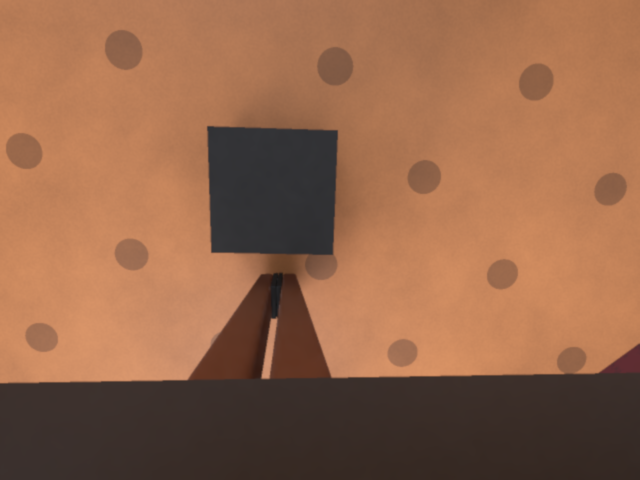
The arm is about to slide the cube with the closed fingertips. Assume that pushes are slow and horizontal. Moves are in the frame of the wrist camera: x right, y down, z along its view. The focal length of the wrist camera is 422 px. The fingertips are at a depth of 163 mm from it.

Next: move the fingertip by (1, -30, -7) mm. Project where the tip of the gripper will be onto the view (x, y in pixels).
(279, 210)

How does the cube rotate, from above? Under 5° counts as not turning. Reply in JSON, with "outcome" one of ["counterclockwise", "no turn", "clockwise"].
{"outcome": "no turn"}
